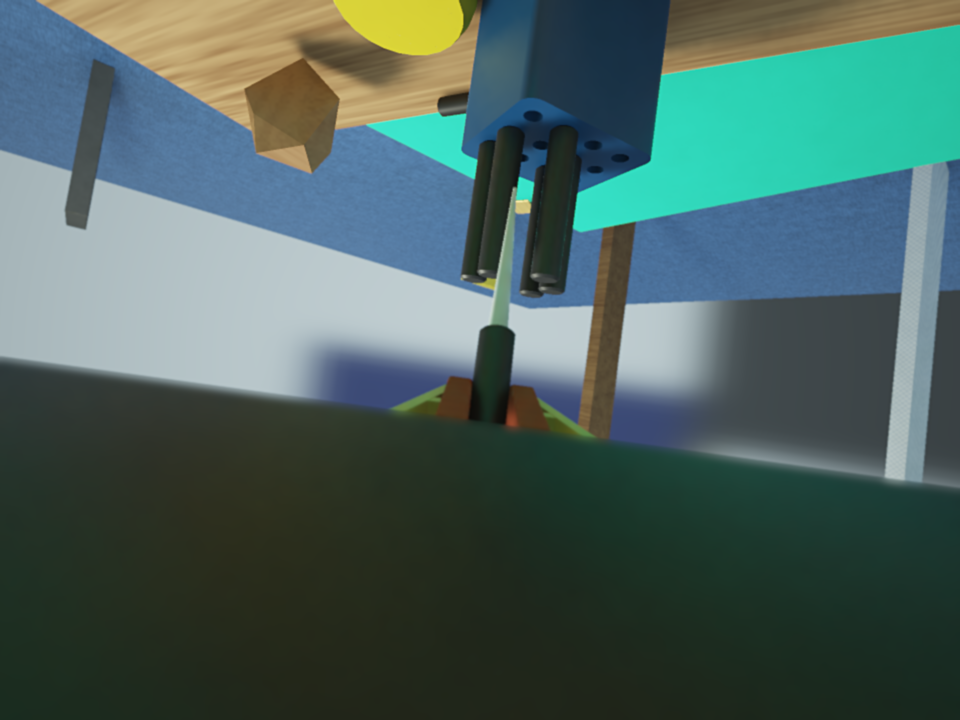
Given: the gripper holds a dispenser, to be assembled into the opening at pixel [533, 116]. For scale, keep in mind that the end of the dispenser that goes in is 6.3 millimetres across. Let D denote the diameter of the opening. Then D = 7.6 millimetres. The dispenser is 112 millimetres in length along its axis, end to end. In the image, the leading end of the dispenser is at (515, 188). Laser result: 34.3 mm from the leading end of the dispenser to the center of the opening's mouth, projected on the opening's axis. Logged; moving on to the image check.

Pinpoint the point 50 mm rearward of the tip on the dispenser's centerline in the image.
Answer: (498, 321)
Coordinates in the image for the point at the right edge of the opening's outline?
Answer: (543, 117)
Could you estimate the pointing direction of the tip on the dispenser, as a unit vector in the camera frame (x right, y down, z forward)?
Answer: [0.12, -0.94, 0.33]
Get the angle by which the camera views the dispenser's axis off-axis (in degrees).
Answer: 51°
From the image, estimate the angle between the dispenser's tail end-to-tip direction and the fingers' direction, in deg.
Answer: 60°
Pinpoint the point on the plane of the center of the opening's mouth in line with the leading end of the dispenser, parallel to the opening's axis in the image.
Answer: (528, 92)
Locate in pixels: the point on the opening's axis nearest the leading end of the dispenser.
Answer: (521, 205)
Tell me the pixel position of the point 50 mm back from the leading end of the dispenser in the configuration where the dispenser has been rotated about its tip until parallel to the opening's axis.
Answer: (495, 332)
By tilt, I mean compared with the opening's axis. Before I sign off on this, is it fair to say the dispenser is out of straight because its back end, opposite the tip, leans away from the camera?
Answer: No
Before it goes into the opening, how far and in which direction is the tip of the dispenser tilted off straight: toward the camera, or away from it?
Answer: 16° away from the camera
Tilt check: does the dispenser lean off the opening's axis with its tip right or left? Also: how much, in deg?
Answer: left, 1°
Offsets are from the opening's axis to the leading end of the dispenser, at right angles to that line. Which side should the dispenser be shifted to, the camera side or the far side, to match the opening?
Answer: The far side, 14.1 mm.
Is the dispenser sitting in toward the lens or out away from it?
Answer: in
